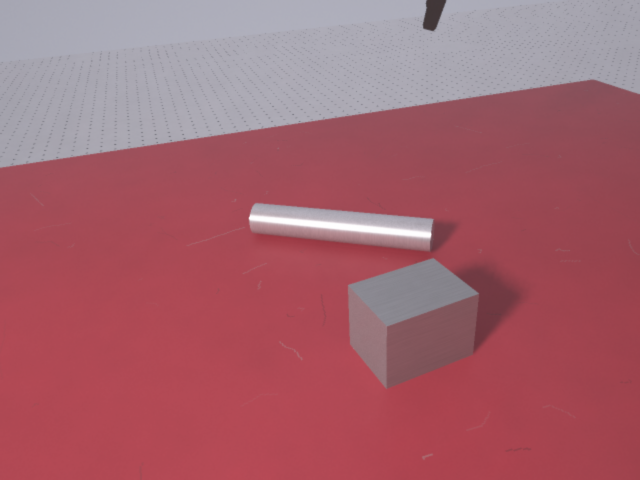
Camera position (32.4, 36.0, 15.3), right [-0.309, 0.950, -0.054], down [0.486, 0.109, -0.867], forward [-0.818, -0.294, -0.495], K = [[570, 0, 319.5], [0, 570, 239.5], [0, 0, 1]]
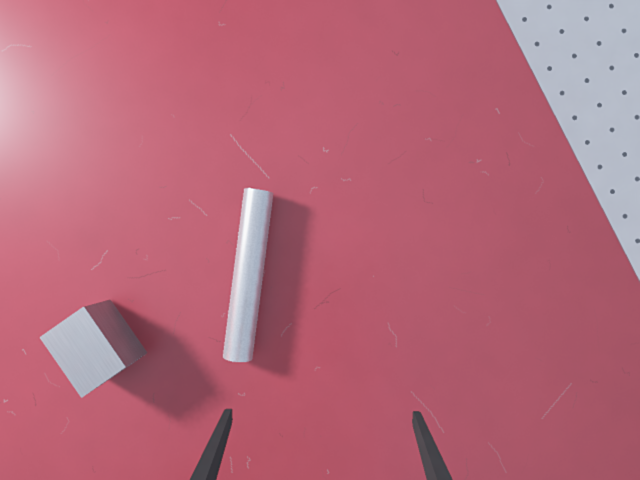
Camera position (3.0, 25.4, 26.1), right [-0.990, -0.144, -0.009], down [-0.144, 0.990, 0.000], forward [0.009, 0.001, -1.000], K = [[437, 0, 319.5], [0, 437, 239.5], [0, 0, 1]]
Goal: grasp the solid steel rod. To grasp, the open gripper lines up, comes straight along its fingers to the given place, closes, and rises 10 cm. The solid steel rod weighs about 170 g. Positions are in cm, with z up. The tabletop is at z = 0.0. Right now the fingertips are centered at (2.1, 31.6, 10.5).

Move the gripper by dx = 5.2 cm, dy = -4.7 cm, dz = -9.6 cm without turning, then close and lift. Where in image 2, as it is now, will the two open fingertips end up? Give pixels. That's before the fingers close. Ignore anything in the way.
(190, 253) and (301, 254)

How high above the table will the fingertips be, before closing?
0.9 cm

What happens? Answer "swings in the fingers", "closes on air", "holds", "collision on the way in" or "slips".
holds

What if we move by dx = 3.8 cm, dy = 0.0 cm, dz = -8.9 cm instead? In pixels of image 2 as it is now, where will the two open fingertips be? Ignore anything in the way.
(199, 341) and (313, 342)

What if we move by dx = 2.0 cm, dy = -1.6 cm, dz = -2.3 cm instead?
(200, 346) and (357, 348)

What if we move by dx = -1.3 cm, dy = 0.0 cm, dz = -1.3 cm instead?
(272, 405) and (438, 407)

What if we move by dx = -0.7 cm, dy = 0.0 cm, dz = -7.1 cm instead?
(273, 361) and (397, 363)
